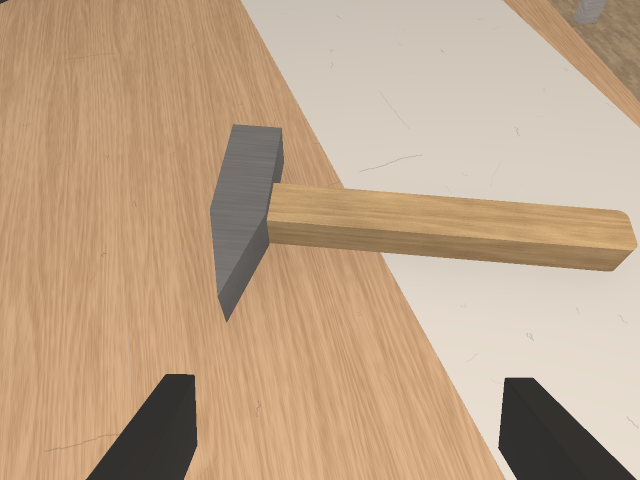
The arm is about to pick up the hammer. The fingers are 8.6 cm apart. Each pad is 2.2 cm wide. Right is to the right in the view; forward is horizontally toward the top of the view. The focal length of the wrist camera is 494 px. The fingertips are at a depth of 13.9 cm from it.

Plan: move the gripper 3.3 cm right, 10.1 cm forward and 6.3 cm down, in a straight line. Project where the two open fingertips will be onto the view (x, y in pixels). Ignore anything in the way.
[314, 239] and [485, 241]

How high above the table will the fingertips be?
3.7 cm

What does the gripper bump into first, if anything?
Nothing

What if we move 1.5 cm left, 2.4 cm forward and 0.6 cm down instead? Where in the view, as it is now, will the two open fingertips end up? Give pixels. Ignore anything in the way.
[164, 338] and [433, 341]

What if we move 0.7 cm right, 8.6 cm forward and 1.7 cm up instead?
[241, 146] and [486, 149]

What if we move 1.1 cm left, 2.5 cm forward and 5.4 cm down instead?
[204, 383] and [419, 386]

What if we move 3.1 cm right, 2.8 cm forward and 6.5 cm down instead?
[309, 386] and [512, 388]

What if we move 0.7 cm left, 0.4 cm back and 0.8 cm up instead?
[161, 419] and [488, 422]

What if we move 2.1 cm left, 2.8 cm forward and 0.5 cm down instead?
[144, 327] and [412, 330]
